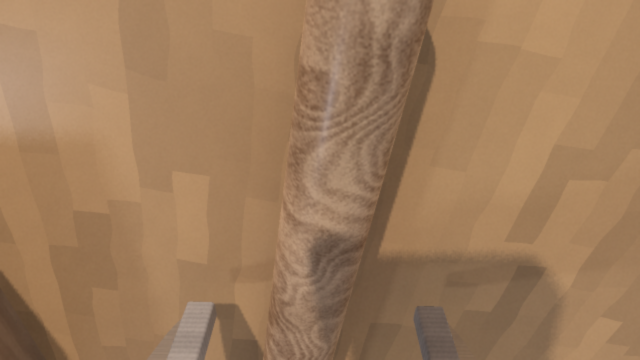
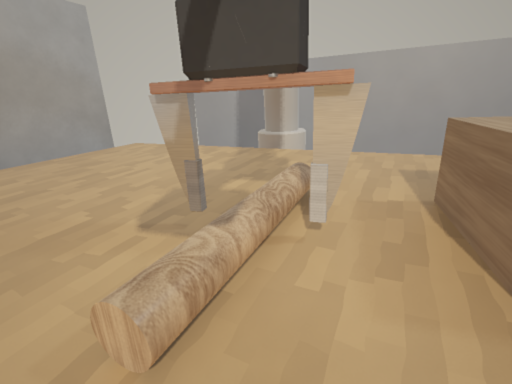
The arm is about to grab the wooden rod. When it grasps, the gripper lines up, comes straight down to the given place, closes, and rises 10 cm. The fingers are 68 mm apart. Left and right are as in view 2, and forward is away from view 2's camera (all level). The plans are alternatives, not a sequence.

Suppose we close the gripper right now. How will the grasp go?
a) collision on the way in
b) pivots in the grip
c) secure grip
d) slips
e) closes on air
c

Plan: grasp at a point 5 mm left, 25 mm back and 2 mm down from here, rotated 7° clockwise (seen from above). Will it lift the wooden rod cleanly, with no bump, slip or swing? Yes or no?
Yes

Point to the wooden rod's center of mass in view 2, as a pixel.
[253, 218]

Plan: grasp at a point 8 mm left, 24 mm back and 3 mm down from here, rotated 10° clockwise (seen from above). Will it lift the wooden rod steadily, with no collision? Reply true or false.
true

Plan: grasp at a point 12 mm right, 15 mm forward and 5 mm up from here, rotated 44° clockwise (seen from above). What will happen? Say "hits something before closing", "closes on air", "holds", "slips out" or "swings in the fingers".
slips out

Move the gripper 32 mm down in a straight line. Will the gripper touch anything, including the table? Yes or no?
Yes

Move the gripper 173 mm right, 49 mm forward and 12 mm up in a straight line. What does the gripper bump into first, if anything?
The wooden rod

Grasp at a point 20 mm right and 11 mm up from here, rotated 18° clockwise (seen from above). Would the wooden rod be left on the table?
Yes.

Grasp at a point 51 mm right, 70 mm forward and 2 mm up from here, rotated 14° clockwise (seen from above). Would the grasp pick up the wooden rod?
Yes.

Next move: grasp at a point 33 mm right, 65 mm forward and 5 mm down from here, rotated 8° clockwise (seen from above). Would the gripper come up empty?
No
